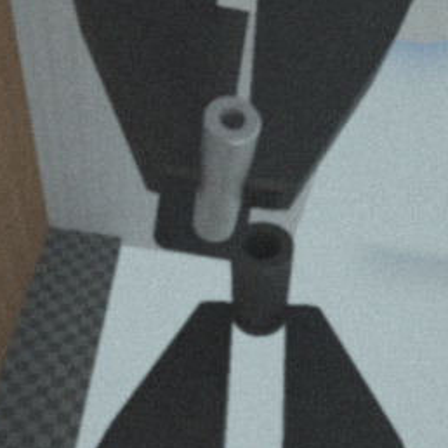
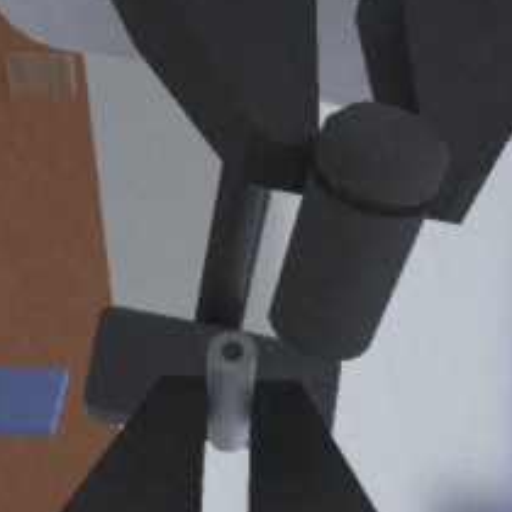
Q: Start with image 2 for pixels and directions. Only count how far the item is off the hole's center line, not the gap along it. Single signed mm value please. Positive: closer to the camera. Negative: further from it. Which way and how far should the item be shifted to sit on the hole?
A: 6.1
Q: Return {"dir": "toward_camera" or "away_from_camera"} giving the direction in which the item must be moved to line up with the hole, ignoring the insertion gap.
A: {"dir": "toward_camera"}
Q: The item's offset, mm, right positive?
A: -9.4 mm
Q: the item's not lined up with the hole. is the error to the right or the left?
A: to the left
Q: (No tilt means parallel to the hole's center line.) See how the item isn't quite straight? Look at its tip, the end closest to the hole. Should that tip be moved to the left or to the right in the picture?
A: Right
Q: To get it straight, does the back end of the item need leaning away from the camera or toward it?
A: Toward the camera
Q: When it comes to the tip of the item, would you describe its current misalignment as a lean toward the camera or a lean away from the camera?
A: Toward
